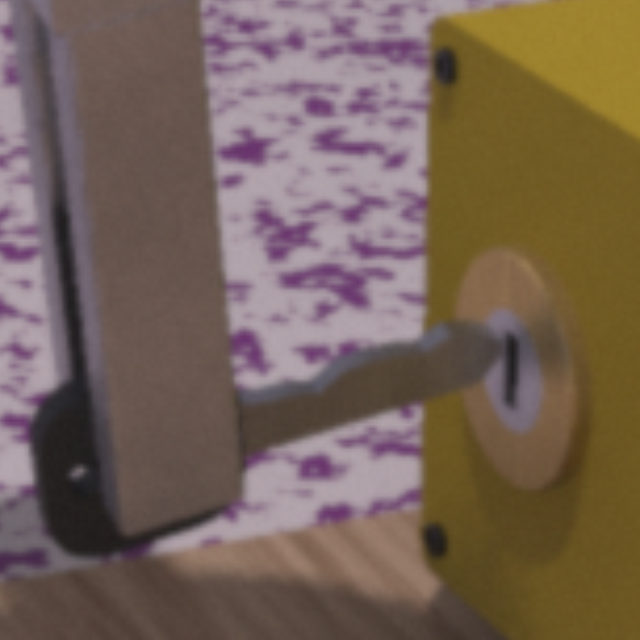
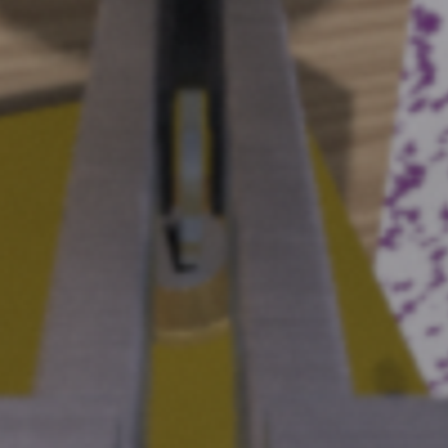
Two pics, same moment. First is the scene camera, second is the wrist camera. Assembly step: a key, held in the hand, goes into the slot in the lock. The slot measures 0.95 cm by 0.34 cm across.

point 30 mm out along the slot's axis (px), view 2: x=167, y=98
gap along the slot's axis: 1 mm
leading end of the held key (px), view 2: x=191, y=257
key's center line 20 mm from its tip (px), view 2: x=191, y=142
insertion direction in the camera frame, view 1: [0.90, -0.17, 0.40]
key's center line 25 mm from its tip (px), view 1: x=300, y=402
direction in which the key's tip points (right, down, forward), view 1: [0.92, -0.29, 0.25]
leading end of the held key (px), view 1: x=496, y=341
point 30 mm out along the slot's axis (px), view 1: x=281, y=414
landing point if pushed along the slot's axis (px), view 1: x=507, y=339
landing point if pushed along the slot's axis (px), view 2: x=192, y=264
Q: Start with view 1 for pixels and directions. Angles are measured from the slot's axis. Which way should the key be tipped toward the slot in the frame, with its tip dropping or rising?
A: dropping
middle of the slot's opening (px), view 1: x=511, y=370
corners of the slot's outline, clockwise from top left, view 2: x=161, y=223, x=183, y=219, x=197, y=269, x=174, y=274
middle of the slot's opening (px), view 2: x=179, y=246
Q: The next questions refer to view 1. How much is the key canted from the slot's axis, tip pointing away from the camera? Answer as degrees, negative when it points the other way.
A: -8
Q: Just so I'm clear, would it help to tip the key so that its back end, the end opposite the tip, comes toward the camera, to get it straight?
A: Yes
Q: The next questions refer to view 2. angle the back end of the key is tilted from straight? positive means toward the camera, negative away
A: -10°
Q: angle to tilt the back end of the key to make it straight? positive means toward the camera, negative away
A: +10°
